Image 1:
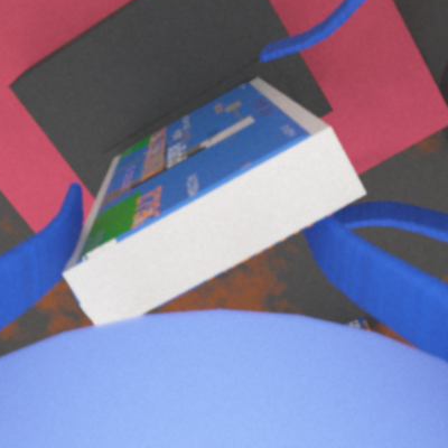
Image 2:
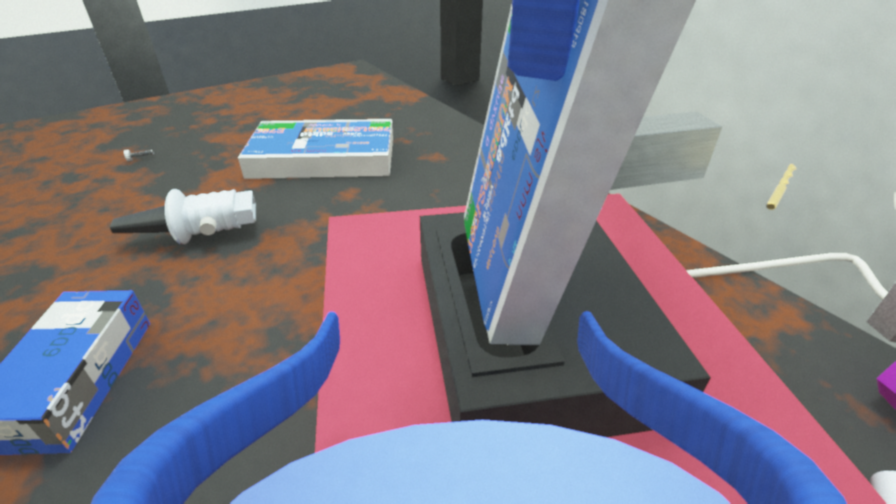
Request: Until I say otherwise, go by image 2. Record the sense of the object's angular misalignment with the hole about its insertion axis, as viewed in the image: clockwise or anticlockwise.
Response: clockwise
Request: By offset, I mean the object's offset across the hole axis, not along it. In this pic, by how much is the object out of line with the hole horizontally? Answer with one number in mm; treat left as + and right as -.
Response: -2.1 mm
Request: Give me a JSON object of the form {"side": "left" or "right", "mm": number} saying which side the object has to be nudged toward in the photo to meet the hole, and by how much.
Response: {"side": "left", "mm": 2.1}
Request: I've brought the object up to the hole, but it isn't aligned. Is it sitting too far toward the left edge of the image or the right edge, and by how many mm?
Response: The right edge, 2.1 mm
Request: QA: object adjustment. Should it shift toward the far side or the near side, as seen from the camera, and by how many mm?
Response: Near side, 2.9 mm
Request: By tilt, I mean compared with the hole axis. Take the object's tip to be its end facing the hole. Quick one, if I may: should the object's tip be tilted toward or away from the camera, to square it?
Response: Toward
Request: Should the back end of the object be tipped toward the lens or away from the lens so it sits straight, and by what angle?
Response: Away from the lens, 3.0°
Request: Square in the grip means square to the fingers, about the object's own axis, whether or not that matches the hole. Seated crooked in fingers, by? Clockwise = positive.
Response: -29.7°
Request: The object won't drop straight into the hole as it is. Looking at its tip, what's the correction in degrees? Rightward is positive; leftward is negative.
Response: +9.1°
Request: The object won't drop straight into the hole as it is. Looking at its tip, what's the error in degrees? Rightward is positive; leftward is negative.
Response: -9.1°
